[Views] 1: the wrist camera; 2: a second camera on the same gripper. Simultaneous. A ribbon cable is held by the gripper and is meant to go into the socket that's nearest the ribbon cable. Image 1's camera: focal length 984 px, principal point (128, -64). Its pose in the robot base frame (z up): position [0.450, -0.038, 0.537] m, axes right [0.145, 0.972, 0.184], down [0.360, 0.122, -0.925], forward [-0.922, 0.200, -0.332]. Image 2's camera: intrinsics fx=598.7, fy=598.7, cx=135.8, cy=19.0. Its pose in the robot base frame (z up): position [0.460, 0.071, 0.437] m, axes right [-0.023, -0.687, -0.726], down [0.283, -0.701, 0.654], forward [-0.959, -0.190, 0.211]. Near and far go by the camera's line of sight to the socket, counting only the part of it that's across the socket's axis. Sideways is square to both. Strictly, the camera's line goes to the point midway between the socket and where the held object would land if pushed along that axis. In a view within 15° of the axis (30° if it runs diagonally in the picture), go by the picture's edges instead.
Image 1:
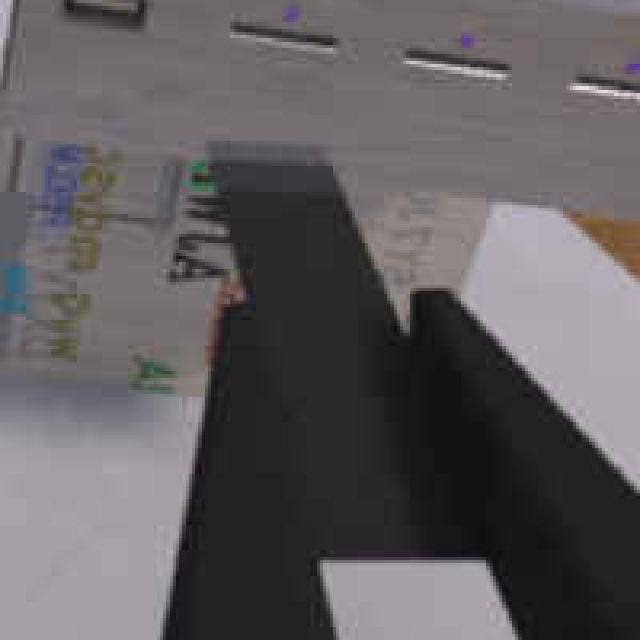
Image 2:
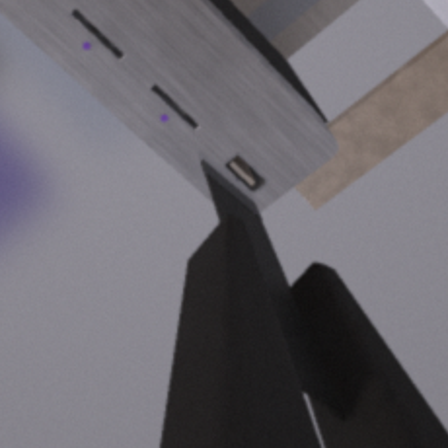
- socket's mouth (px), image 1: (284, 37)
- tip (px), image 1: (263, 146)
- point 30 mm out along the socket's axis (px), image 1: (331, 142)
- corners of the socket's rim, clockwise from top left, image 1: (233, 24), (338, 40), (335, 50), (230, 34)
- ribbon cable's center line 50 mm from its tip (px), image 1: (390, 502)
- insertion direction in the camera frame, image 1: [-0.05, -0.35, 0.94]
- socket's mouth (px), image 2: (175, 108)
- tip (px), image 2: (224, 173)
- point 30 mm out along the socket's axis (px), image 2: (190, 177)
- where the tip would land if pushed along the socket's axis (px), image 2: (206, 114)
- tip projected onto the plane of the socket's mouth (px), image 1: (234, 55)

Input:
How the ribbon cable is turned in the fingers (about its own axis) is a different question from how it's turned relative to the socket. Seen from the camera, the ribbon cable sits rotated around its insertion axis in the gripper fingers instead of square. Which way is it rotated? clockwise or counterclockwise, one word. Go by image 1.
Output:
clockwise

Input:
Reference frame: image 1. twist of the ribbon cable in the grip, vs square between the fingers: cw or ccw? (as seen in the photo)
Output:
cw

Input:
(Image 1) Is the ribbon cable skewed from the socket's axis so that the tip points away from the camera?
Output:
no

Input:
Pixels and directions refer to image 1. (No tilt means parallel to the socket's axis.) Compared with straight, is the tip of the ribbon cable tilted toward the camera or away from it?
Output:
The tip is tilted 5° toward the camera.

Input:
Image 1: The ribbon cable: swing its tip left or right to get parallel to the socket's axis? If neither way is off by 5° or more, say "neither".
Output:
neither

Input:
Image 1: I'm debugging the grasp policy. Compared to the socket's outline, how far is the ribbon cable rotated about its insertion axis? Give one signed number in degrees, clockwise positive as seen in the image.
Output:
-3°

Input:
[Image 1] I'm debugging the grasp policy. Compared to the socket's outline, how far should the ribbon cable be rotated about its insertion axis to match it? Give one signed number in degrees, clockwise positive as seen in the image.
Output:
3°
